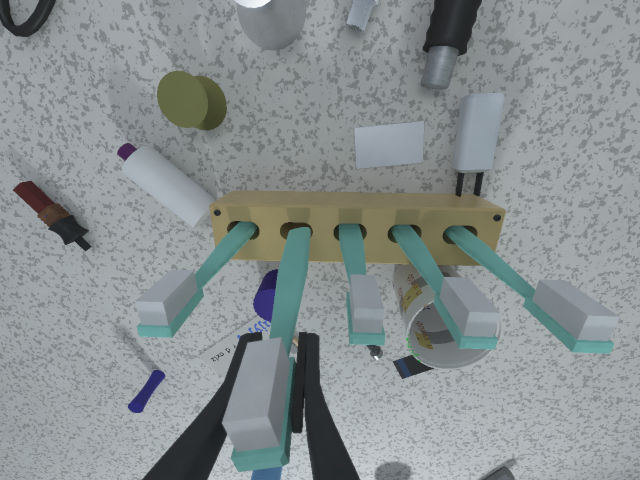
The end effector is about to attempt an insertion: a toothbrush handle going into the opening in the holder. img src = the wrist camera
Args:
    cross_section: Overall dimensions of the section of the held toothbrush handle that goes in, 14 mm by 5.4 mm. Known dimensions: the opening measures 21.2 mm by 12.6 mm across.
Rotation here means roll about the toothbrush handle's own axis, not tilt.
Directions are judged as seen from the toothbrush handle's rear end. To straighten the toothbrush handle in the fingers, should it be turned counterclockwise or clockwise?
Clockwise
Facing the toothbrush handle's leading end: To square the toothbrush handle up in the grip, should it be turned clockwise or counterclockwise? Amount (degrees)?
Counterclockwise, 12 degrees
